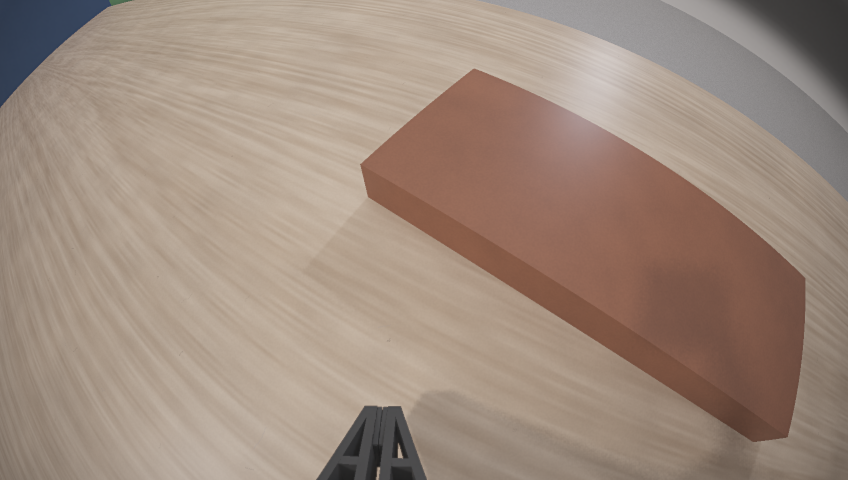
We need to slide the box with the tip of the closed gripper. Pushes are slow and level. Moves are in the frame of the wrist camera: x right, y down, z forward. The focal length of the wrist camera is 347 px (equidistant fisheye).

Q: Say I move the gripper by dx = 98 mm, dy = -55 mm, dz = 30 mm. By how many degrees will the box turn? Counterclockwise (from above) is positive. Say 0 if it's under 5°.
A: 0

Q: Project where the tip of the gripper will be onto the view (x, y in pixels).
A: (638, 233)

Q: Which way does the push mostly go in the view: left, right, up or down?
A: right

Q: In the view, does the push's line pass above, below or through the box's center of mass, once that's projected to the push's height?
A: Through it
